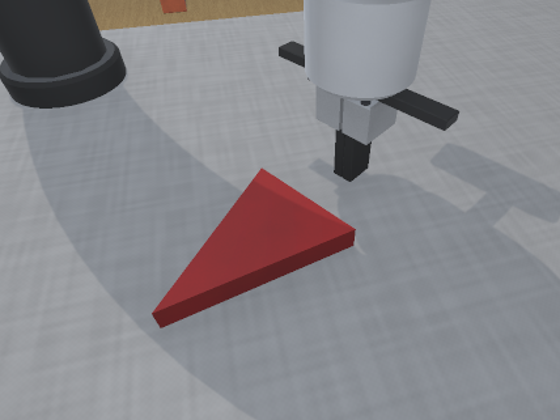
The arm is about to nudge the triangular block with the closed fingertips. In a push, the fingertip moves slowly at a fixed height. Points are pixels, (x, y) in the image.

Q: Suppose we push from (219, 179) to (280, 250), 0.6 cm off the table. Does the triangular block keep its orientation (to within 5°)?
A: No
